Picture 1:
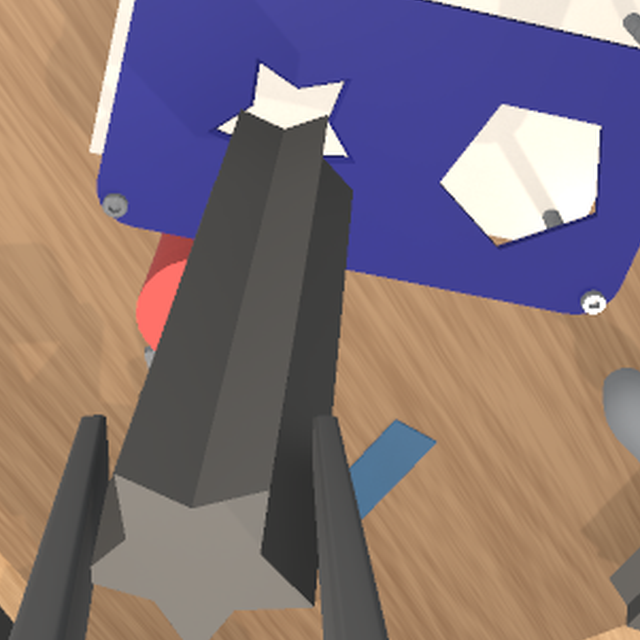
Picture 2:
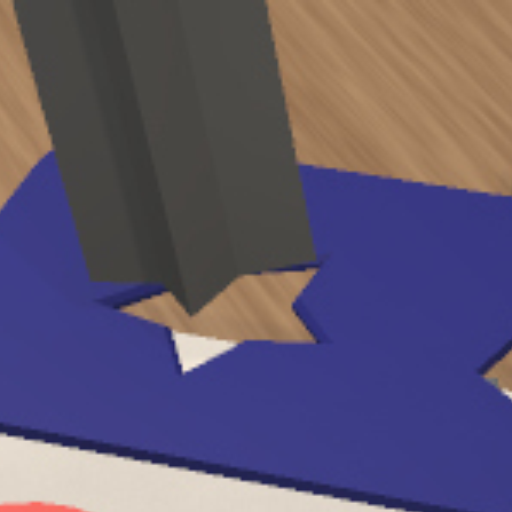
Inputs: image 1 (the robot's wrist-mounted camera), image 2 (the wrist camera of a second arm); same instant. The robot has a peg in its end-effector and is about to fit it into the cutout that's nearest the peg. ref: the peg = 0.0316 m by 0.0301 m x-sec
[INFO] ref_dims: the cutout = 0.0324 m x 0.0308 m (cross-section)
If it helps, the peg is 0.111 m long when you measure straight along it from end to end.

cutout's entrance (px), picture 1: (288, 126)
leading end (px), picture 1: (283, 165)
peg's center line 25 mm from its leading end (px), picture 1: (270, 222)
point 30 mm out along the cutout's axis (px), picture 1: (293, 193)
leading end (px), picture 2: (207, 251)
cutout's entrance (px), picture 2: (225, 299)
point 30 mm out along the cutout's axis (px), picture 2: (210, 106)
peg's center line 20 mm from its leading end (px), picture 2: (176, 116)
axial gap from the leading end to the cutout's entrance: 10.7 mm
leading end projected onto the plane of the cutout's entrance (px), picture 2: (213, 316)
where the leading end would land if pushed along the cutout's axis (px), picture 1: (282, 142)

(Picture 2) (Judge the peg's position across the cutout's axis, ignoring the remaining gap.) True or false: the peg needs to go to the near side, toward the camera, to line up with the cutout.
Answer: False

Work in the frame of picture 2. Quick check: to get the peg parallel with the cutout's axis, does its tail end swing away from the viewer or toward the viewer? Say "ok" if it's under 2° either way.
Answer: toward

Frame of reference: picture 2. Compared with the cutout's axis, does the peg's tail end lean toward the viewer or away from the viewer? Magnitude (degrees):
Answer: 3° away

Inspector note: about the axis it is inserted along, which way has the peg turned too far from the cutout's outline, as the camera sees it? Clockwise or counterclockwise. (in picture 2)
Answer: counterclockwise

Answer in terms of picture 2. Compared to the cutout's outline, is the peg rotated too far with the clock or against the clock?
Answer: against
